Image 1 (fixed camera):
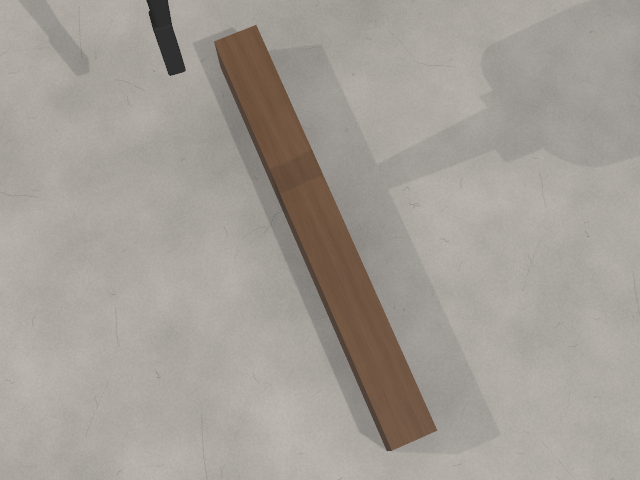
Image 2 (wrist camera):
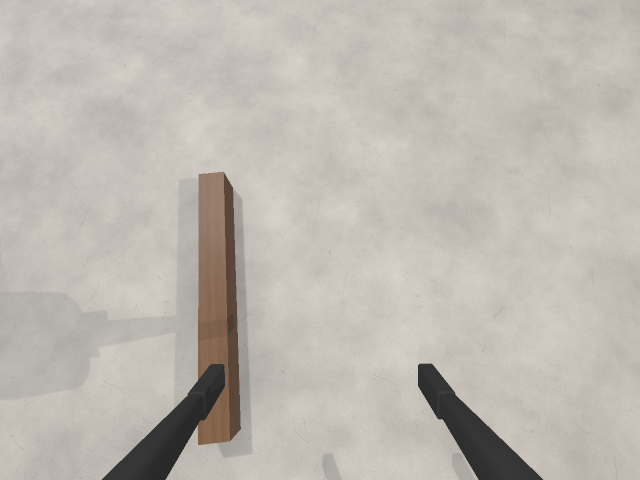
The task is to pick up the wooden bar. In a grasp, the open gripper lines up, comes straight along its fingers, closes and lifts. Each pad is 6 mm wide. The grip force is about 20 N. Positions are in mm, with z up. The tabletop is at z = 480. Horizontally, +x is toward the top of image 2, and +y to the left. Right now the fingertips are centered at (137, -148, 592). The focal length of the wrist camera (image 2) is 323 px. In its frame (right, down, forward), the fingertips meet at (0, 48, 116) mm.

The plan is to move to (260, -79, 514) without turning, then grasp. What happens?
The fingers miss it, and close on air.

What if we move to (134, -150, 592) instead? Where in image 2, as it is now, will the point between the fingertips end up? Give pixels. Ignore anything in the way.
(325, 384)

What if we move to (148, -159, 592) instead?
(349, 343)
